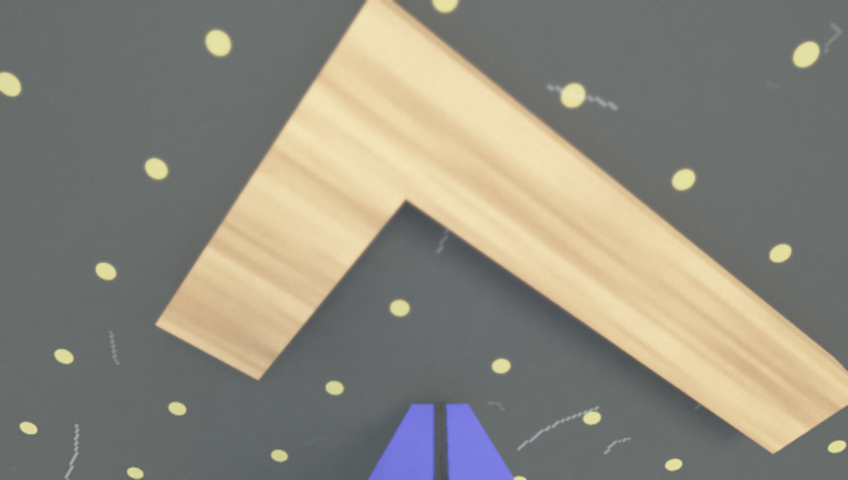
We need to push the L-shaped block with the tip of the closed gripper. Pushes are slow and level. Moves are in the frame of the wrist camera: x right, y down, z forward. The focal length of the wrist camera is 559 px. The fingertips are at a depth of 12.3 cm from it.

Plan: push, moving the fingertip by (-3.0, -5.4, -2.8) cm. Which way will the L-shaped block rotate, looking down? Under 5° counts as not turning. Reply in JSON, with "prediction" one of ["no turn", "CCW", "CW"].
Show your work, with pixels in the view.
The push goes from (440, 417) to (269, 154).
In the view, it goes mostly up.
The center of mass is at (509, 255).
The push's line passes left of the center of mass.
Pushing up, left of the center of mass, turns it clockwise.
Answer: {"prediction": "CW"}
